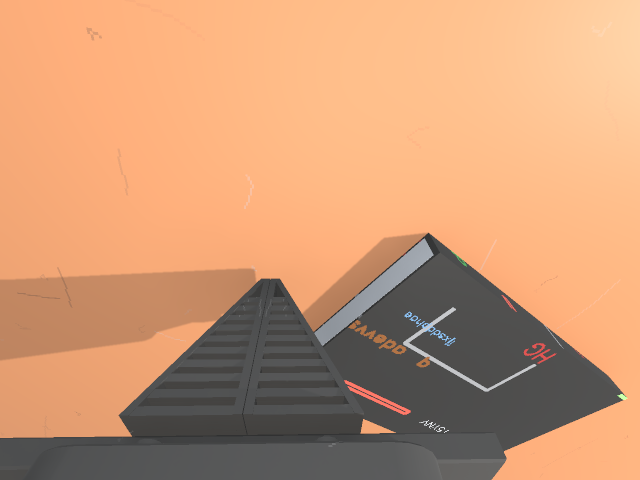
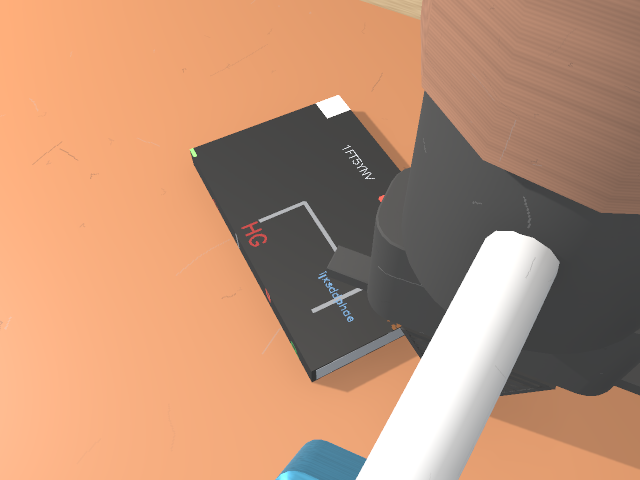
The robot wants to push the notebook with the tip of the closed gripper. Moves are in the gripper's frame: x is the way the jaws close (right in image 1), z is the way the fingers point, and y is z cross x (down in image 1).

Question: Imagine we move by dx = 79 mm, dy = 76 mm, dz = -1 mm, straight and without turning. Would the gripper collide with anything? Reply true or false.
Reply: true
